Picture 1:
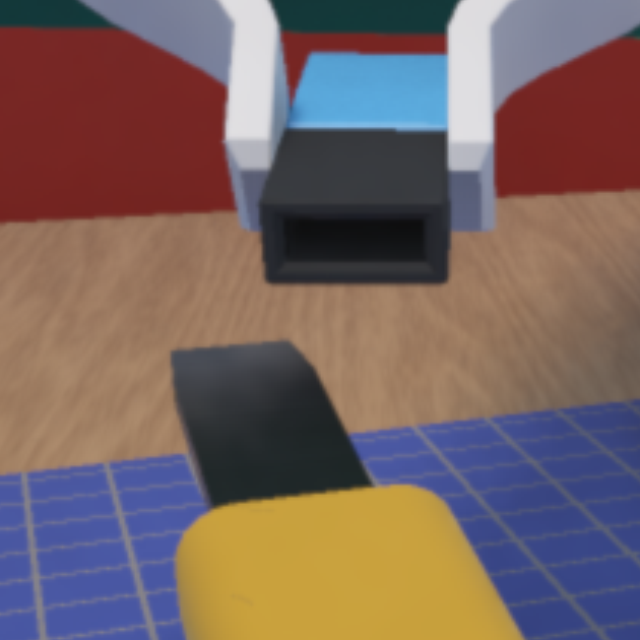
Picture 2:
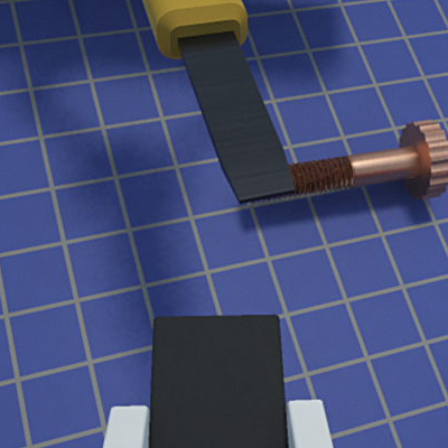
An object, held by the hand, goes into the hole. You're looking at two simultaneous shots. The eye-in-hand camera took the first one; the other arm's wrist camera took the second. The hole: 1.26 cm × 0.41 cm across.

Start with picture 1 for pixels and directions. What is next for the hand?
Swing the object's rear end 13.3° to the left and 5.2° further from the camera, pivoting on its tip. Move the object 8 mm to the right and 3 mm nearer to the camera. Then slide it straight in.
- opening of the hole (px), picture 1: [354, 243]
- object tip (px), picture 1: [231, 350]
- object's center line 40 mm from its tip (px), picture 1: [319, 569]
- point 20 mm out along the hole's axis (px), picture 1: [340, 321]
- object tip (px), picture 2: [267, 196]
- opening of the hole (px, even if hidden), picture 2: [217, 329]
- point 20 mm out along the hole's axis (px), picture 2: [215, 215]
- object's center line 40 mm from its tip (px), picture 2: [203, 33]
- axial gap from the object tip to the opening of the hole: 24 mm
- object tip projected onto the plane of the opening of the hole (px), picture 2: [276, 330]
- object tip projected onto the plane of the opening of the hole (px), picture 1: [262, 251]
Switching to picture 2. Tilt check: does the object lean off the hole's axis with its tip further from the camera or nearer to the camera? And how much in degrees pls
further, 1.8°
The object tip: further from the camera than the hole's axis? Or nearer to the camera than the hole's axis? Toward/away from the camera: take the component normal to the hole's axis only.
further
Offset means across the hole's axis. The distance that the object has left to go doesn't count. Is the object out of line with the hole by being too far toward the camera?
No
